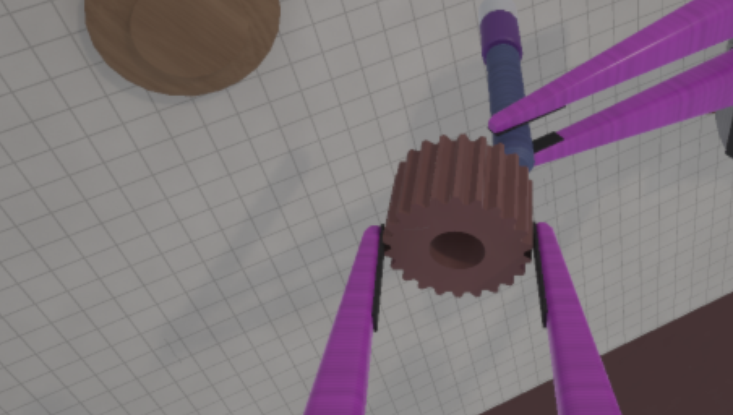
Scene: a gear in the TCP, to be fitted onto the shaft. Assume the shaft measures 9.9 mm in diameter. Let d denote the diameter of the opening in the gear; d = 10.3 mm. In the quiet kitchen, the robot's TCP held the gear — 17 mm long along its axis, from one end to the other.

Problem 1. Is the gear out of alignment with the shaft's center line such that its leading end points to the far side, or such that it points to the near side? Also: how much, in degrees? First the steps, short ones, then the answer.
If it were straight, the gear would be seen about 40° from end-on
It's seen about 44° from end-on
Its rear end leans 44 - 40 = 4° to the far side, so its leading end points to the near side
Answer: 4° to the near side
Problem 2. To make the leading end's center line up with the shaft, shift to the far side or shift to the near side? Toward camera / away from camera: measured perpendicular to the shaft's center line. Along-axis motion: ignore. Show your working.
Leading end at [463, 186], shaft at [515, 167]
Gap along the axis ≈ 28.5 mm
Pushed straight on, it lands at [461, 106]
Its miss has a component of 64.6 px to the near side
Scale that way ≈ 3.44 px/mm
Offset = 64.6 / 3.44 = 18.8 mm
Answer: Far side
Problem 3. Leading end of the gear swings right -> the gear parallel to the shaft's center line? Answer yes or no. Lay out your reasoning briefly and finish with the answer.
Leading end at [463, 186]
10 mm back along its center line: [459, 223]
If it were straight, that would be at [464, 220]
The difference has a component of 5.0 px left
At about 5.33 px/mm, that's 5.0 / 5.33 = 0.9 mm
Its rear end leans asin(0.9 / 10) = 5° that way, so its leading end points right
Answer: No
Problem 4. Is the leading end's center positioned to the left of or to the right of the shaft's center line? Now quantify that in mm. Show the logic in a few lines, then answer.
Leading end at [463, 186], shaft at [515, 167]
Gap along the axis ≈ 28.5 mm
Pushed straight on, it lands at [461, 106]
Its miss has a component of 48.7 px left
Scale that way ≈ 4.27 px/mm
Offset = 48.7 / 4.27 = 11.4 mm
Answer: 11.4 mm left
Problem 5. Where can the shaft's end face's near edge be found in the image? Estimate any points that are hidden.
[514, 157]
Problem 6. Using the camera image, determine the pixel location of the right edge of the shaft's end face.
[527, 166]
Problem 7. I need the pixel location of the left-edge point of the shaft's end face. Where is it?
[502, 168]
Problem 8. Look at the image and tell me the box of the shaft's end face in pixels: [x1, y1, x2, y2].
[502, 157, 527, 177]
